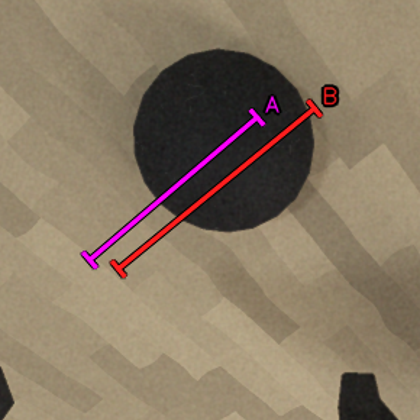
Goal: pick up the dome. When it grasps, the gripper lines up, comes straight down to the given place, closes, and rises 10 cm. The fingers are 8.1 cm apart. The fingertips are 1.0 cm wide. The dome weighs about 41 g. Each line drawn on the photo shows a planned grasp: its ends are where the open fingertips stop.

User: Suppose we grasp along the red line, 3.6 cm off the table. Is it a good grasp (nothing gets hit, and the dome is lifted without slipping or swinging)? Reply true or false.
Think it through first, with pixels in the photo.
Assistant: Open fingertips: (118, 268) and (314, 108)
Way in: clear.
Between the pads: nothing. They close 0.4 cm short of it.
Answer: false
